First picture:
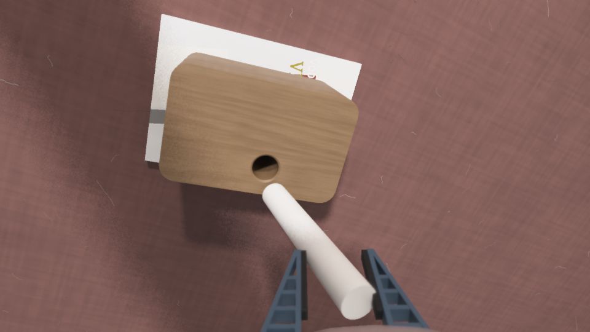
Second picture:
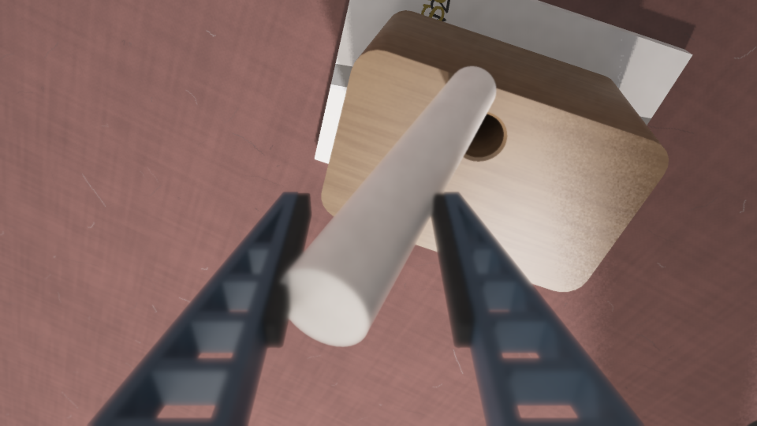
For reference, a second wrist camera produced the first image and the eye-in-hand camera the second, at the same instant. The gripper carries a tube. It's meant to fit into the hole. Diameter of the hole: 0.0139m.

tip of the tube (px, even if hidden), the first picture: (273, 194)
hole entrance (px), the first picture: (265, 168)
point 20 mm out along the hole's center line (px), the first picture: (269, 184)
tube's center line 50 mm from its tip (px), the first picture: (310, 241)
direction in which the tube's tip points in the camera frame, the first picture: [-0.35, -0.32, 0.88]
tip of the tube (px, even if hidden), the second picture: (472, 89)
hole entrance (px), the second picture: (479, 137)
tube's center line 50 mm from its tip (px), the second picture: (416, 171)
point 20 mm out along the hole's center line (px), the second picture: (479, 168)
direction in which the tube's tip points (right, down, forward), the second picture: [0.37, -0.52, 0.77]
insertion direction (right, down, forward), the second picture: [0.18, -0.53, 0.83]
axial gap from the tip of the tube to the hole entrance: 1.3 mm
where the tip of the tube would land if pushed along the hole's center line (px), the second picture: (472, 87)
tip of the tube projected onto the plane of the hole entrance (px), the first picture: (273, 193)
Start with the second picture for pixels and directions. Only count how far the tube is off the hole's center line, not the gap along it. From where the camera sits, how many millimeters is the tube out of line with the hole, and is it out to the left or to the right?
2.0 mm, to the left
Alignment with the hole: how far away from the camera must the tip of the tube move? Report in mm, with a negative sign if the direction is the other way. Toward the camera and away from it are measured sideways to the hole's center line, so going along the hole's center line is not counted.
14.7
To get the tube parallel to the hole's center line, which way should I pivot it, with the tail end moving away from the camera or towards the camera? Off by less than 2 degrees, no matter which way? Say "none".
none
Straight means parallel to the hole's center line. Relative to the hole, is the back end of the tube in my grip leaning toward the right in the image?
No
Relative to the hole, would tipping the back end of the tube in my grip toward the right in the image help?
Yes
